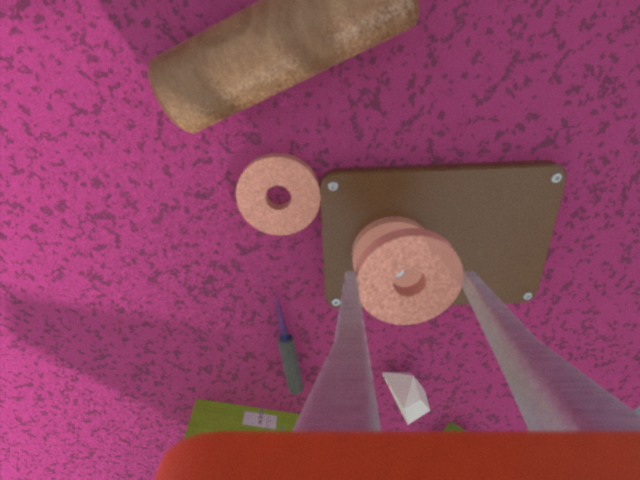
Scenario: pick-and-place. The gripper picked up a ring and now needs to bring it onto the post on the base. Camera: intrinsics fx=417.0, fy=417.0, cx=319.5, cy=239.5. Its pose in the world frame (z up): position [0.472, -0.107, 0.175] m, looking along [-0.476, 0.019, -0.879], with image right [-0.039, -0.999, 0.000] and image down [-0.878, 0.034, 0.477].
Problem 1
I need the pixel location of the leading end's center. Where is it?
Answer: (406,273)
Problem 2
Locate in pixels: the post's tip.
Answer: (397,271)
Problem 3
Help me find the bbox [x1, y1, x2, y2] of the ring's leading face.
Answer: [355, 227, 457, 314]
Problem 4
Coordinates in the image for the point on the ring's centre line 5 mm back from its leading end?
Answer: (409,281)
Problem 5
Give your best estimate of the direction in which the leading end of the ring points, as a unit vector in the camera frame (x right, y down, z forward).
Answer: [-0.03, -0.47, 0.88]
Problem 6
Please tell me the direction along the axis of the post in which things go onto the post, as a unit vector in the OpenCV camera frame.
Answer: [0.00, -0.48, 0.88]
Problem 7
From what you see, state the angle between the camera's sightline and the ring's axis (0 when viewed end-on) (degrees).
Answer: 35.3°
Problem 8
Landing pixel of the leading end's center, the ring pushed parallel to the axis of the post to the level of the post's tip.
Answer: (394,239)
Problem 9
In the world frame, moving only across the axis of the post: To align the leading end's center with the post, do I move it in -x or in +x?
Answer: -x
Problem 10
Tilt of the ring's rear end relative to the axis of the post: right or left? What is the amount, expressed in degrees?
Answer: Right, 1.4°
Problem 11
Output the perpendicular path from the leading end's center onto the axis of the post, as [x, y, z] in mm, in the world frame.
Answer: [-15.5, -1.7, 0.0]
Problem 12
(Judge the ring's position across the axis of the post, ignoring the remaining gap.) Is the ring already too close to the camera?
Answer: Yes
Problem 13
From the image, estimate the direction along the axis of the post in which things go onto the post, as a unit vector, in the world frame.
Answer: [0.00, 0.00, -1.00]
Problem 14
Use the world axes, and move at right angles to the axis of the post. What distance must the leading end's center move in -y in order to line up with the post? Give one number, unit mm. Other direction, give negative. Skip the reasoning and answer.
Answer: 1.7
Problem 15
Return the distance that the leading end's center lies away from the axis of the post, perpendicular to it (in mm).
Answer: 15.6 mm
